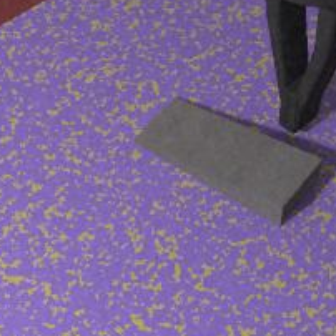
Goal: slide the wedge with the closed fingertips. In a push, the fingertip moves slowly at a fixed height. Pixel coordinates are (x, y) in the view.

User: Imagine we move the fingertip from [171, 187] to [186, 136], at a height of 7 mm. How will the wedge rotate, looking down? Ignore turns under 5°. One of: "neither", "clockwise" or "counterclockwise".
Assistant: clockwise
